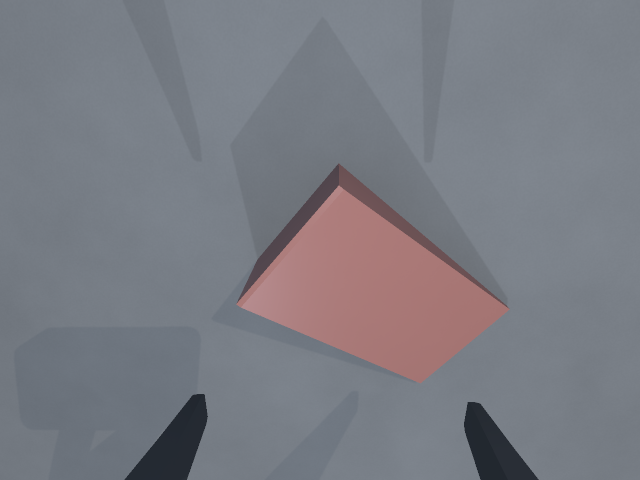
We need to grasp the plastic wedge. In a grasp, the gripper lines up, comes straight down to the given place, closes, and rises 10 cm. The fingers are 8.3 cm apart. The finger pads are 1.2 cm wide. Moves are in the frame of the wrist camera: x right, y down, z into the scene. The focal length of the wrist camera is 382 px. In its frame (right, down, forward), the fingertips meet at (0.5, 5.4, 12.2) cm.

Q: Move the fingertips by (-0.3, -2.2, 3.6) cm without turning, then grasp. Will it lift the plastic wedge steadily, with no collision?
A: No

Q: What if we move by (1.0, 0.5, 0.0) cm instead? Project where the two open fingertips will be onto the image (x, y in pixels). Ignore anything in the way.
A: (235, 422) and (496, 430)

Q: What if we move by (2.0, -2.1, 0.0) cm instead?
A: (266, 341) and (527, 347)

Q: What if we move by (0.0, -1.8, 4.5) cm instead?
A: (236, 320) and (425, 324)
